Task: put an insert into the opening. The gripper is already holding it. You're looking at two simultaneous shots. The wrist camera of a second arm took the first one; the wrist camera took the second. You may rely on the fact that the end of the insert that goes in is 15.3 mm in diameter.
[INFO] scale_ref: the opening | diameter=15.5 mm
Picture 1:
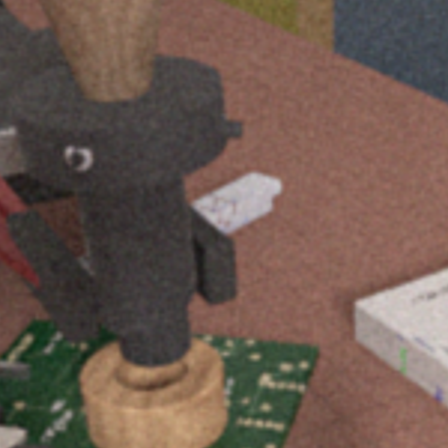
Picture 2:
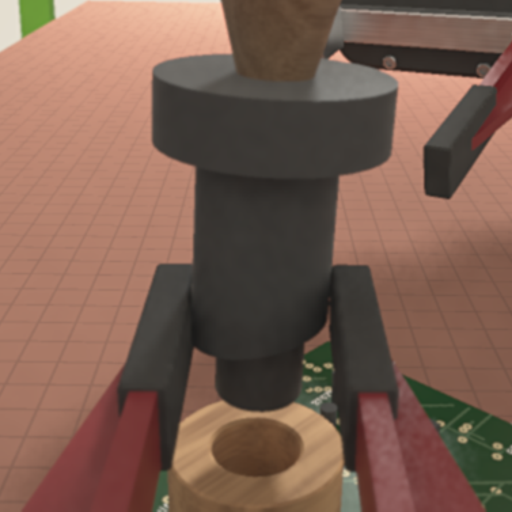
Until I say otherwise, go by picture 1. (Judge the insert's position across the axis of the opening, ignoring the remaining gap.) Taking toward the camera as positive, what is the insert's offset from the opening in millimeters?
5 mm
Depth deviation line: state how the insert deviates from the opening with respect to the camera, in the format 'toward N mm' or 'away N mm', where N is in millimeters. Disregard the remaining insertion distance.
toward 5 mm
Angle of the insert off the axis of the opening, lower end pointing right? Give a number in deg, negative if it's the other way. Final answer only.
1.5
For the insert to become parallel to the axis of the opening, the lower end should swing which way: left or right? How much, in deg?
1.5 deg left
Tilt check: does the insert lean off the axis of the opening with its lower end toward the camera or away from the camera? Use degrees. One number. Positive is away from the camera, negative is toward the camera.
1.6
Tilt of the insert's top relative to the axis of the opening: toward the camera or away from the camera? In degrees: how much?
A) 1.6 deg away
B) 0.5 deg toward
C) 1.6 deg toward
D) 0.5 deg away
C
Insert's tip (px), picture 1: (156, 348)
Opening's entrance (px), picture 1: (151, 369)
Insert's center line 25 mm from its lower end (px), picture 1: (140, 241)
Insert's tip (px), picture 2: (257, 388)
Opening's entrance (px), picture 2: (256, 445)
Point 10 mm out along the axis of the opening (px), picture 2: (257, 395)
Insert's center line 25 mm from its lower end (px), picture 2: (265, 257)
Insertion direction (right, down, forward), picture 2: [-0.02, 0.95, 0.33]
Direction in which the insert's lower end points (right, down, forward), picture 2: [-0.05, 0.95, 0.31]
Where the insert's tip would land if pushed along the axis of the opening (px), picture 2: (257, 428)
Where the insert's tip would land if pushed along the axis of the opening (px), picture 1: (160, 380)
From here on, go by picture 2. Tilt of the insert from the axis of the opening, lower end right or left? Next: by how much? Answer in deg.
1.9 deg left
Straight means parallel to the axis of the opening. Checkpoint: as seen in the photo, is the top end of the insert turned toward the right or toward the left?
right
